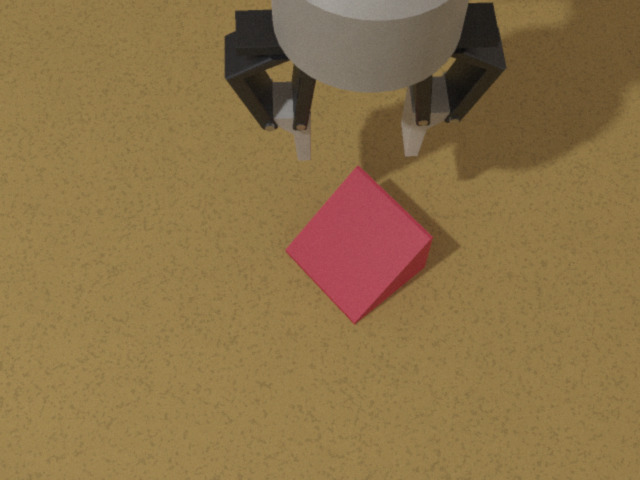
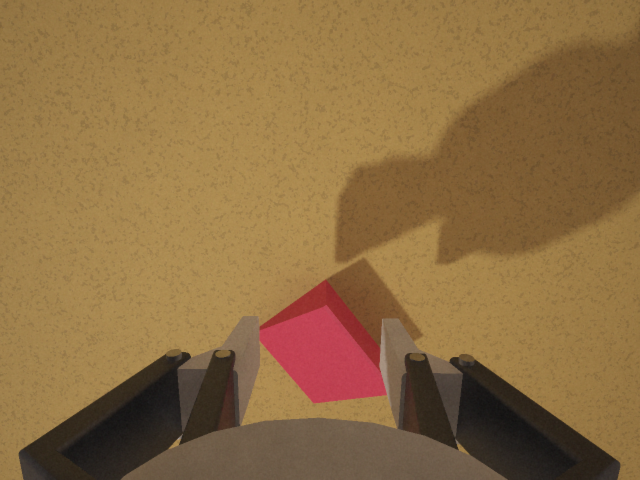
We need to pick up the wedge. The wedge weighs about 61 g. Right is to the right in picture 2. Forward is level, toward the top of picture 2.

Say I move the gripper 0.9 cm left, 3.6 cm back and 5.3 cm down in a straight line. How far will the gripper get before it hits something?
About 3.7 cm
